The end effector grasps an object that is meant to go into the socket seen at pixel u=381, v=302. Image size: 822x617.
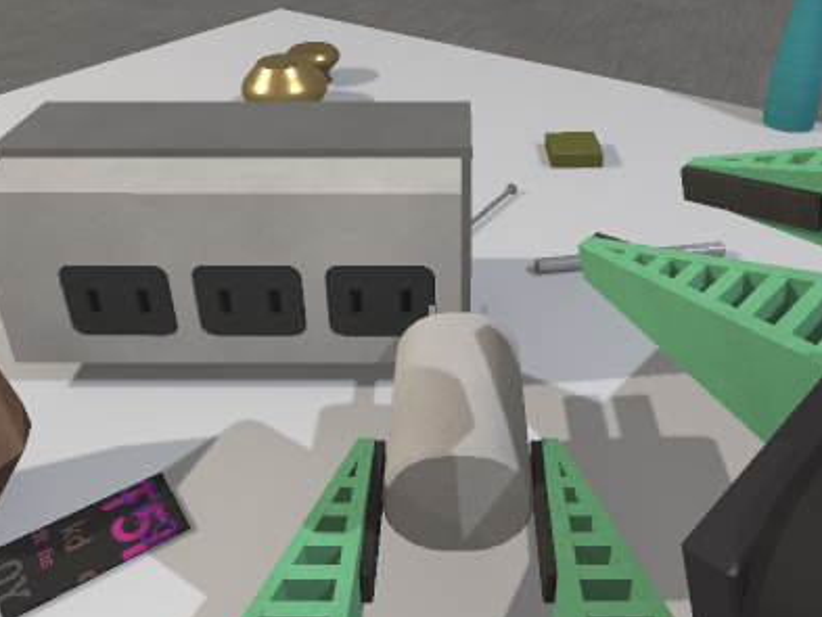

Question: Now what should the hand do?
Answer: Shift the object 19.5 mm left and 2.0 mm farther from the camera. Then guide it straight in.
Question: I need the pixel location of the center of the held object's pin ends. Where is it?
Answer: (458, 315)
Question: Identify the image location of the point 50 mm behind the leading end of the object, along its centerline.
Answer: (458, 473)
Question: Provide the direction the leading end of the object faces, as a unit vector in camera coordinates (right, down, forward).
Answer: [0.00, -0.46, 0.89]
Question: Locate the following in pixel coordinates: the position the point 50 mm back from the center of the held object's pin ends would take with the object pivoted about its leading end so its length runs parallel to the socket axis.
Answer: (457, 473)
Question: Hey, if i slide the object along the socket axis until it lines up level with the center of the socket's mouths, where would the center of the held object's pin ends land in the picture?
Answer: (458, 301)
